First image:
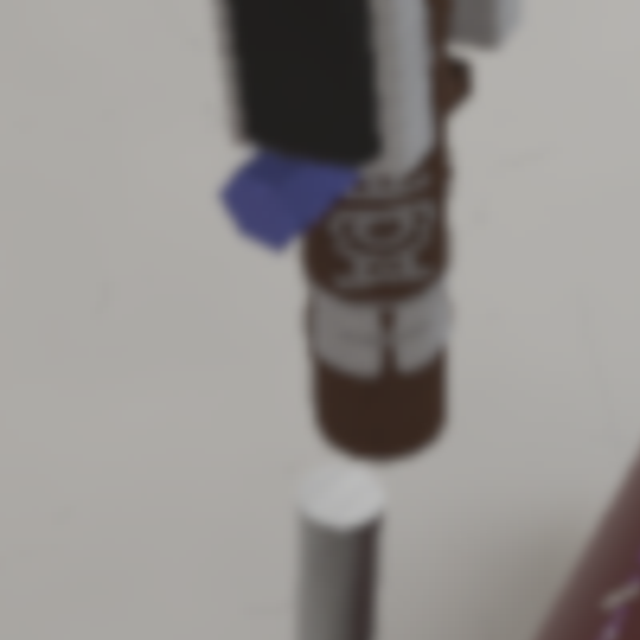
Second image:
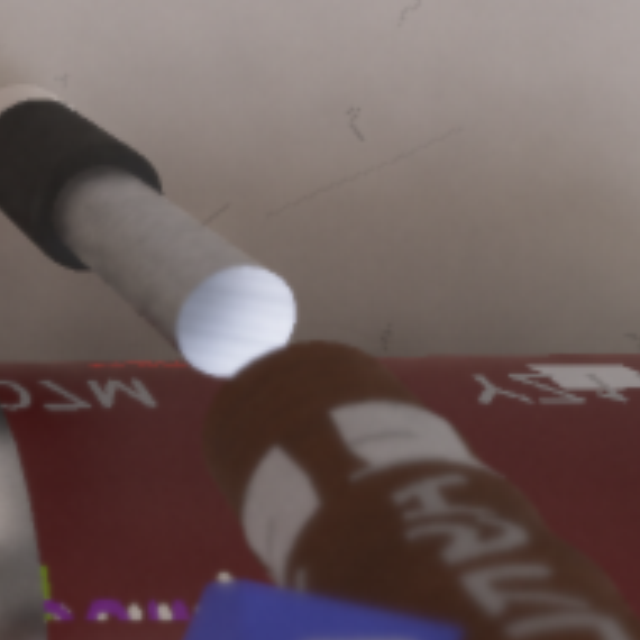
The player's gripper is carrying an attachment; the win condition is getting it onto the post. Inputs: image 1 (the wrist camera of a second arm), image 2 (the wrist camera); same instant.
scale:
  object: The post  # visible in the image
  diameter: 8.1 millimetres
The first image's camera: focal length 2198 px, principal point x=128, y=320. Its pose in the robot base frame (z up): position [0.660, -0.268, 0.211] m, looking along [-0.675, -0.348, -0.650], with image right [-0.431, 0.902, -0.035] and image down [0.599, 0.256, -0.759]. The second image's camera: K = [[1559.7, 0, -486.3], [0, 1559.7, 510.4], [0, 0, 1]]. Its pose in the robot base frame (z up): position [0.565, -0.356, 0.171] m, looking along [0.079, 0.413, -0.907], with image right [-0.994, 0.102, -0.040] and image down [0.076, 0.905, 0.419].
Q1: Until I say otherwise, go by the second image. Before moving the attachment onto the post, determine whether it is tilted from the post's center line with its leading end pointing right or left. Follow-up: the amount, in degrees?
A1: 7° right
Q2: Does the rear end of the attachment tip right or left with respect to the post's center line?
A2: left
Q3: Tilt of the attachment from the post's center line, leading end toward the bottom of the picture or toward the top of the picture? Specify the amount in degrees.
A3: 0°
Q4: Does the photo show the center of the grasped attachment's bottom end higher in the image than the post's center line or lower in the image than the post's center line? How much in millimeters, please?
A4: 3.4 mm lower
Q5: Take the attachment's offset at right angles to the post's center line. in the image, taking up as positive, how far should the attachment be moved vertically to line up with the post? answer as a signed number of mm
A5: +3.4 mm
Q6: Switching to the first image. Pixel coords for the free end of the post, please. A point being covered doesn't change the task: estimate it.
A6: x=341, y=495
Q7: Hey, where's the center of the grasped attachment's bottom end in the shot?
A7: x=380, y=412
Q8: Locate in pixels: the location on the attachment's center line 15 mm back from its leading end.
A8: x=377, y=298
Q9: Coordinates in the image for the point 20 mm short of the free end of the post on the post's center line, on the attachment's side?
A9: x=347, y=335
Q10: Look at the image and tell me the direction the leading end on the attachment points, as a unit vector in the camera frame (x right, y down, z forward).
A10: [0.10, 0.68, 0.72]
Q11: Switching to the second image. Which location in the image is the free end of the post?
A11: x=235, y=322
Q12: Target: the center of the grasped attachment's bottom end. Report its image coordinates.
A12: x=301, y=429
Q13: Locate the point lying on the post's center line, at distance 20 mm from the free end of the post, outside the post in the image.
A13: x=363, y=426
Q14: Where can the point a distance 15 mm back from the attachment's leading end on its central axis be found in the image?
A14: x=377, y=525
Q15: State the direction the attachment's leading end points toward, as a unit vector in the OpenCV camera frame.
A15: [0.17, -0.41, 0.90]
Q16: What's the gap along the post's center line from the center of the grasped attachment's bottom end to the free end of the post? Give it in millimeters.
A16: 11.8 mm
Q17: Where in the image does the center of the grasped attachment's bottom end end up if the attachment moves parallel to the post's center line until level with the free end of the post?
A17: x=232, y=367
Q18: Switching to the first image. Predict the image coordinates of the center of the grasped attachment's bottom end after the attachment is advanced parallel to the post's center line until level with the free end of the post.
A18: x=375, y=505
